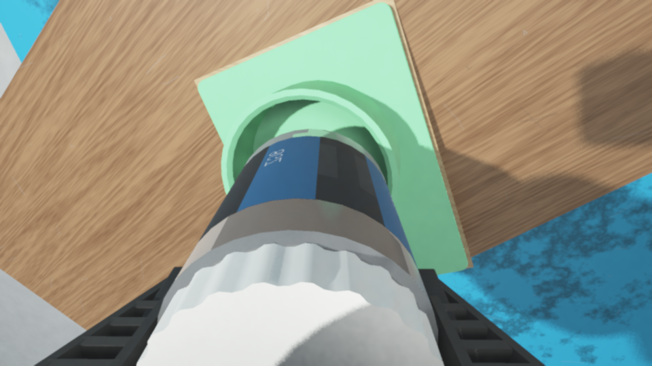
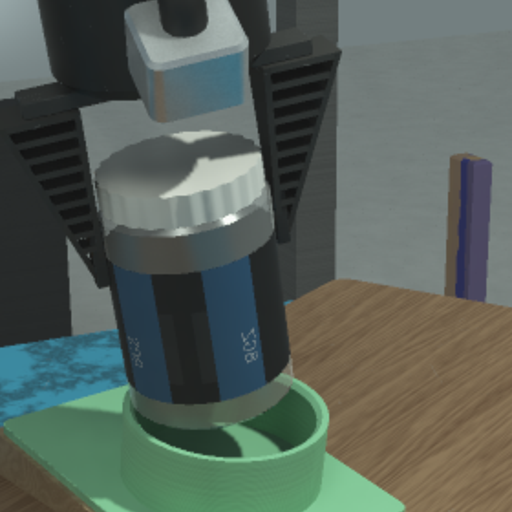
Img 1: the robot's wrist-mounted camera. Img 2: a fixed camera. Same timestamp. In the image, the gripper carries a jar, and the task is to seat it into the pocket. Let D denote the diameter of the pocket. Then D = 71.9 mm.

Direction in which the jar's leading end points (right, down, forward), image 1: [0.01, -0.39, 0.92]
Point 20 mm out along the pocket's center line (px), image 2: (229, 362)
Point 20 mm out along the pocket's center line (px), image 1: (292, 200)
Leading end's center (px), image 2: (212, 388)
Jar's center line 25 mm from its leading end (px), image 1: (309, 229)

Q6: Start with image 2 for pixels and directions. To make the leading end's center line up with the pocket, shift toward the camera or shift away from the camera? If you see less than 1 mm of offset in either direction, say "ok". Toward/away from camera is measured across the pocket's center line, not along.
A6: Toward

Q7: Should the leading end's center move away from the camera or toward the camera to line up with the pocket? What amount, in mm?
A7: 4 mm toward
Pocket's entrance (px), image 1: (305, 181)
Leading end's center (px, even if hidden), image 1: (312, 200)
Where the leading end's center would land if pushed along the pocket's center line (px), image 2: (210, 401)
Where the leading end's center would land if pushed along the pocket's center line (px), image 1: (315, 194)
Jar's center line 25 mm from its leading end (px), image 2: (203, 332)
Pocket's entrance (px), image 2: (225, 408)

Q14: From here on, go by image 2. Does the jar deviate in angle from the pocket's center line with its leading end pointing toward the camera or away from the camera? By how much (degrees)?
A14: 3 deg away

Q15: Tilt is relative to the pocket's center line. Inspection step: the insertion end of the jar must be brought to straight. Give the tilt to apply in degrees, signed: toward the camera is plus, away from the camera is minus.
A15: 3°

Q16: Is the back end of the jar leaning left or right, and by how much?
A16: Left, 11°
